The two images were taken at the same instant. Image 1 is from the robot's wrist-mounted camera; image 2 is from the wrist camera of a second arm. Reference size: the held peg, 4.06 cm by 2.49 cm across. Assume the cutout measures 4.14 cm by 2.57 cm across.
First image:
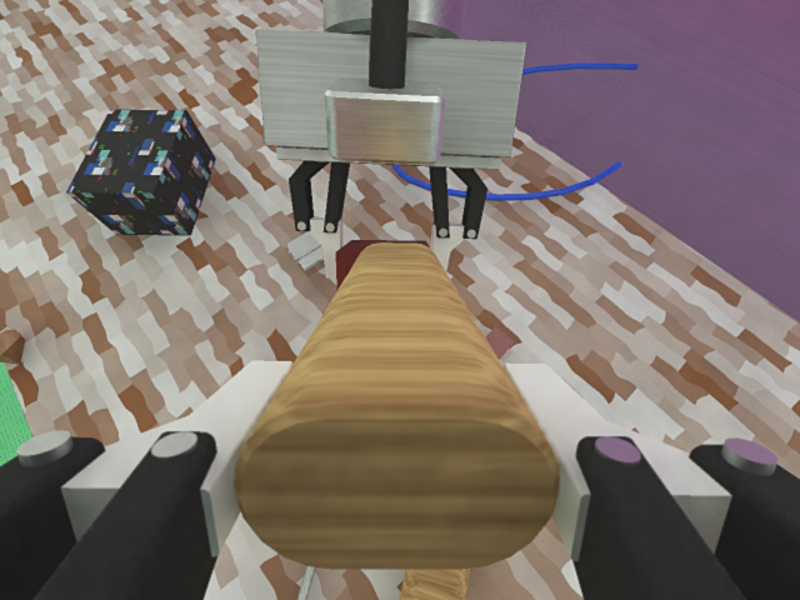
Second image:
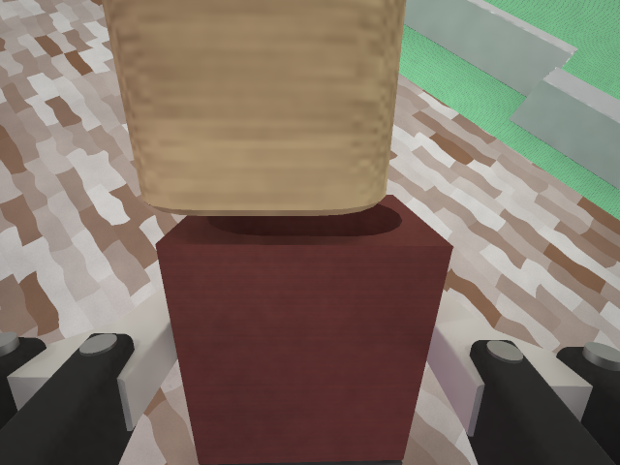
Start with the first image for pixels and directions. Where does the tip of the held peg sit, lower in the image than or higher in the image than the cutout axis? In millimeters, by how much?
10.0 mm higher
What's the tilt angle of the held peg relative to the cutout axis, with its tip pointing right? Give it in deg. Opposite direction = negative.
-1
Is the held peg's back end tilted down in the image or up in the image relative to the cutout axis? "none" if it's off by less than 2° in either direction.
none
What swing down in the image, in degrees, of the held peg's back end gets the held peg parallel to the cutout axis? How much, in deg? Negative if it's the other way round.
-1
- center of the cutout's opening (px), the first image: (384, 284)
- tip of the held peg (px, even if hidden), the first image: (397, 267)
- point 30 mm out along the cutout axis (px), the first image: (381, 299)
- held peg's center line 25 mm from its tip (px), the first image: (397, 279)
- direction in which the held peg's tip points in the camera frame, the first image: [-0.01, -0.28, 0.96]
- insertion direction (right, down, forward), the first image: [0.01, -0.26, 0.97]
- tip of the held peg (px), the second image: (268, 196)
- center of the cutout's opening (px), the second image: (305, 213)
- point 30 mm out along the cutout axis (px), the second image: (308, 53)
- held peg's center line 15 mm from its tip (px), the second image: (264, 104)
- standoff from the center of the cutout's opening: 6.3 mm
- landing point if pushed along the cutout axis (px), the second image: (269, 229)
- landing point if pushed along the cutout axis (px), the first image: (397, 265)
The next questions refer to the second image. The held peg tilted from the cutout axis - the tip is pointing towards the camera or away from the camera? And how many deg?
1° towards
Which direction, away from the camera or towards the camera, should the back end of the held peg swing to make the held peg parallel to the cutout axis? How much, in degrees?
1° towards
